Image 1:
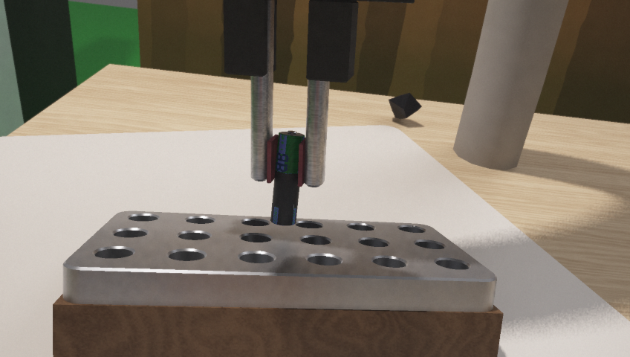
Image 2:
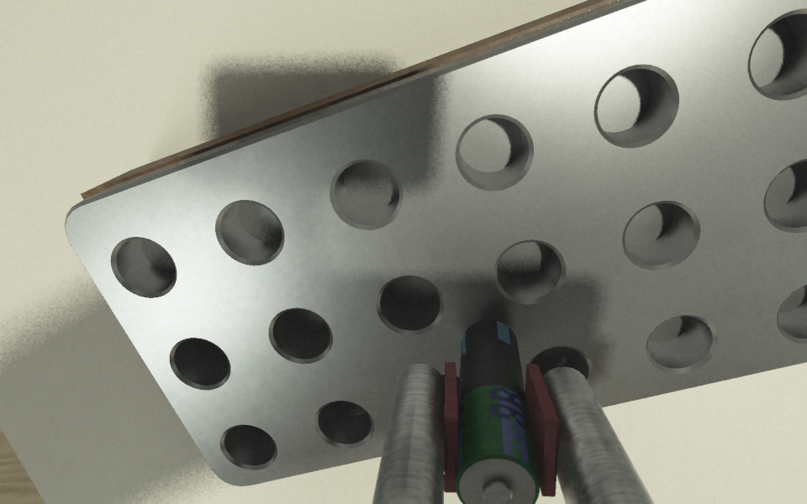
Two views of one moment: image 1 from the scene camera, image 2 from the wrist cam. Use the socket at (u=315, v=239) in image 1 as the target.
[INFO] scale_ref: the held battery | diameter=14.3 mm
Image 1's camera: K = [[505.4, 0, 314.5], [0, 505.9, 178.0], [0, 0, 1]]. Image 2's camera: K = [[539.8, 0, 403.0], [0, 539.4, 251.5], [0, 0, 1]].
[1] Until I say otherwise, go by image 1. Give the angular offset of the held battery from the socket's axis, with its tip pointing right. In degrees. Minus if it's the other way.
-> -2
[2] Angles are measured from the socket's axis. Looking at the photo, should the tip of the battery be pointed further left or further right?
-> It should be pointed further right.
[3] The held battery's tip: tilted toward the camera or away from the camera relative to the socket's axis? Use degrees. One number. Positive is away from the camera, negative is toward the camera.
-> +4
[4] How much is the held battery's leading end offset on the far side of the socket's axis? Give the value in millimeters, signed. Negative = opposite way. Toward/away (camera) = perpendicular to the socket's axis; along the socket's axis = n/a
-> +11.7
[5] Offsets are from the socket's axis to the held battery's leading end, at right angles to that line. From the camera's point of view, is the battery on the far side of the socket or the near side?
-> The far side
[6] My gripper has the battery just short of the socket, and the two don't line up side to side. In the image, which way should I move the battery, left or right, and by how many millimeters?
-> Right, 18.6 mm
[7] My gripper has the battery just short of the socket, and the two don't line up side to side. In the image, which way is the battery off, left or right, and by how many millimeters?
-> Left, 18.6 mm
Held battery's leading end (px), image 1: (283, 221)
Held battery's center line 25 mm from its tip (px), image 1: (287, 178)
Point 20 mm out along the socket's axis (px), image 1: (318, 203)
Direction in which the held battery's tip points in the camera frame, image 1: [-0.11, 0.97, 0.23]
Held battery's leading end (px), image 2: (489, 344)
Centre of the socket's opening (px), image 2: (409, 306)
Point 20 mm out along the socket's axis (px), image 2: (404, 348)
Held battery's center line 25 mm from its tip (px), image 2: (492, 402)
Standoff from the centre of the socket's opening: 5.6 mm
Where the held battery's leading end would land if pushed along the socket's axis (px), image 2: (487, 332)
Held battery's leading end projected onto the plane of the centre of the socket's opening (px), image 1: (282, 231)
